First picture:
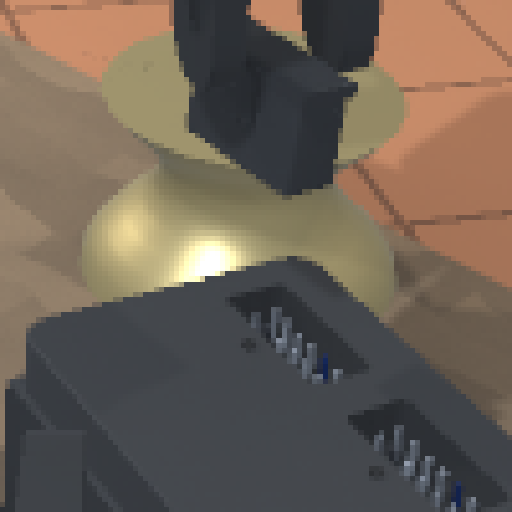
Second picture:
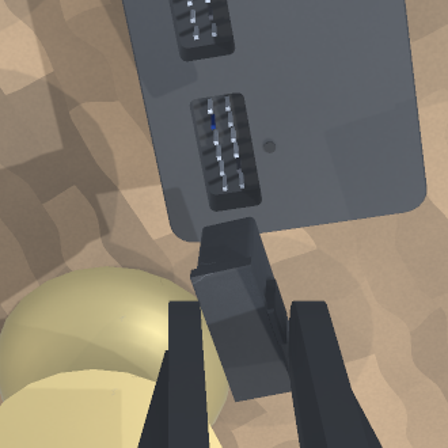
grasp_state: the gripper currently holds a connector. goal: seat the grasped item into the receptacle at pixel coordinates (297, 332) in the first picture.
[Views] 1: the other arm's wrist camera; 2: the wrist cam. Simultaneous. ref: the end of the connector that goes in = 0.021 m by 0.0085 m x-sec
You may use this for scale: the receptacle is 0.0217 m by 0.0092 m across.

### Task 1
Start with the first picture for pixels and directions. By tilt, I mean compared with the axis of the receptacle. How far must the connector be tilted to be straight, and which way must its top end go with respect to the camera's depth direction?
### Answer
2 degrees, top end toward the camera
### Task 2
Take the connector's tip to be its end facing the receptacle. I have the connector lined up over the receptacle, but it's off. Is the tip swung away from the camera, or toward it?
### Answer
Toward the camera.
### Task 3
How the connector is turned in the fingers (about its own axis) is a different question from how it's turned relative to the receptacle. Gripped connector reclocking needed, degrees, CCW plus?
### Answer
-18°
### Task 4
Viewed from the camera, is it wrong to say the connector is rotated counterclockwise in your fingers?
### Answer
No
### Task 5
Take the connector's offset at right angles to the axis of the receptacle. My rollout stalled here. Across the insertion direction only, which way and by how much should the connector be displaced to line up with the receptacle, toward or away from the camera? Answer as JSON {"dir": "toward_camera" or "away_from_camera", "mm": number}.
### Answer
{"dir": "toward_camera", "mm": 9.0}
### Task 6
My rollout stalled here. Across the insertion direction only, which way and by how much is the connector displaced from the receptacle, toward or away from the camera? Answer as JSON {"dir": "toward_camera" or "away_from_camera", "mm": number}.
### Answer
{"dir": "away_from_camera", "mm": 9.0}
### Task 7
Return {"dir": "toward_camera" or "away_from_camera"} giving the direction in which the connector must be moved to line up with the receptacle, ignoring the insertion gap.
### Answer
{"dir": "toward_camera"}
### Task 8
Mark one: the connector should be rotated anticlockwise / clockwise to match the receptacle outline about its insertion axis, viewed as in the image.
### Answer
clockwise
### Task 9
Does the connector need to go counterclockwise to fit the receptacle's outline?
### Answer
No
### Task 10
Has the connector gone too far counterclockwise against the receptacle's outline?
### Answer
Yes
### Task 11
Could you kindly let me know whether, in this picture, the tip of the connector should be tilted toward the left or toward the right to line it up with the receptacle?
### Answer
The tip should be tilted toward the right.
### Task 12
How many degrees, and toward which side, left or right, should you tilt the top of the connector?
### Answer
3 degrees, left
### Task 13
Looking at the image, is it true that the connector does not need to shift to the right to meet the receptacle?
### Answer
No
